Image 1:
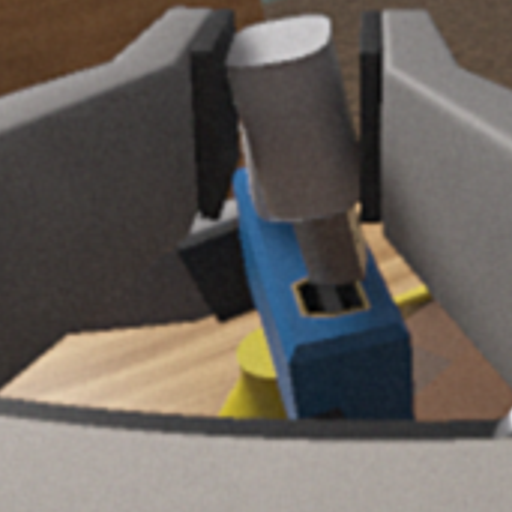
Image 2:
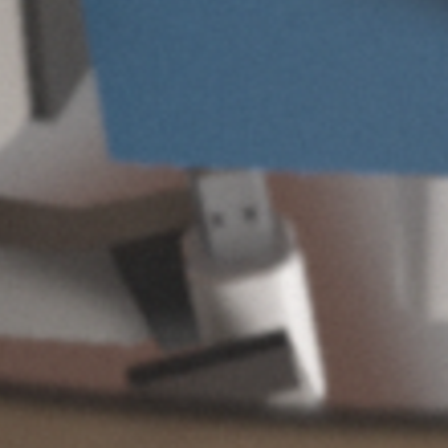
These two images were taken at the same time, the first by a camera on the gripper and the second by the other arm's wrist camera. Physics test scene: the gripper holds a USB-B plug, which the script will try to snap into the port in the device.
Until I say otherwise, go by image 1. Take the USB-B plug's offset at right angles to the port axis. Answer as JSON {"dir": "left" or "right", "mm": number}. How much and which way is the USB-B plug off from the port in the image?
{"dir": "right", "mm": 2}
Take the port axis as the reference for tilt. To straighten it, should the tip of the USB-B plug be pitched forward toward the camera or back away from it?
The tip should be pitched back away from the camera.
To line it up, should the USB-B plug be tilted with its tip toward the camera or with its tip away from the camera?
Tilt it 4° with its tip away from the camera.
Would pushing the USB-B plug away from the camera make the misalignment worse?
No
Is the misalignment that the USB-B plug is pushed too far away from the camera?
No
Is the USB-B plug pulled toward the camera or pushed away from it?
pulled
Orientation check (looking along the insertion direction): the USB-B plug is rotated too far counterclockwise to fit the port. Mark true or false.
False
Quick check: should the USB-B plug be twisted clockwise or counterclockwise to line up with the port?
counterclockwise
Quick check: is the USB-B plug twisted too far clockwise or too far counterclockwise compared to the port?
clockwise
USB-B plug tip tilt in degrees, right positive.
8
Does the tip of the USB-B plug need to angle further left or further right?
Further left
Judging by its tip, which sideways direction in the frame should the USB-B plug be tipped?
Left
